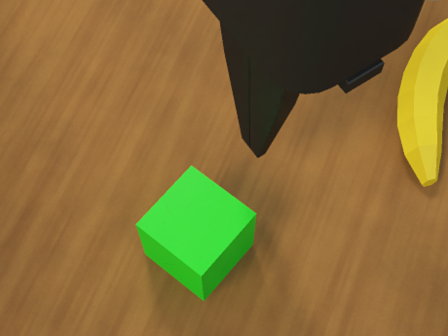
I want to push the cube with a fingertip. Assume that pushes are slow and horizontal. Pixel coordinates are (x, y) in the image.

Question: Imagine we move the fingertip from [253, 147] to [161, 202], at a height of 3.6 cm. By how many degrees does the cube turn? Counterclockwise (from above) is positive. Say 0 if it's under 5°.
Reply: 41
